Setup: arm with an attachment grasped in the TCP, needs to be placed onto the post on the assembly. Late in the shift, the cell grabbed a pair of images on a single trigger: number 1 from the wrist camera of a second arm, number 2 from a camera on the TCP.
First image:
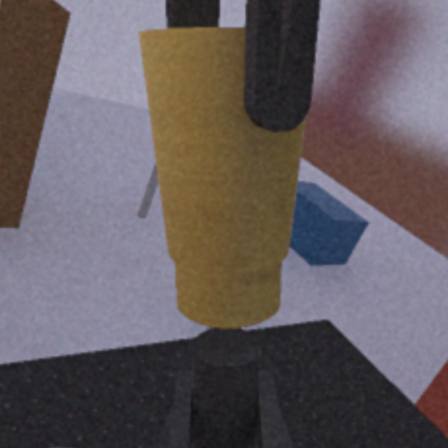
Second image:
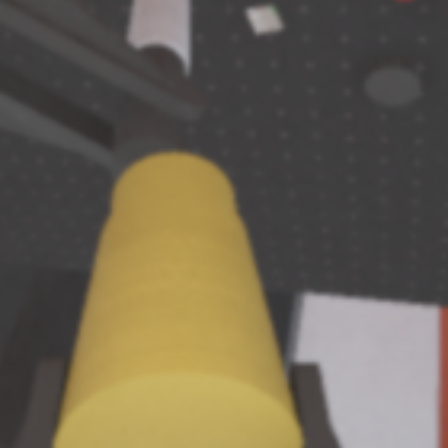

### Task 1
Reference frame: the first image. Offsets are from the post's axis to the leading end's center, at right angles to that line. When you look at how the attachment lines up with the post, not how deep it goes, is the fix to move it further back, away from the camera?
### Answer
No

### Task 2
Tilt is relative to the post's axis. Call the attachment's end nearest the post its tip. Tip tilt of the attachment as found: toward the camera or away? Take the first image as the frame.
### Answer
As found, the tip is tilted 2° toward the camera.

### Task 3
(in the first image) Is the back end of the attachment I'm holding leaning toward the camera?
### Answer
No.
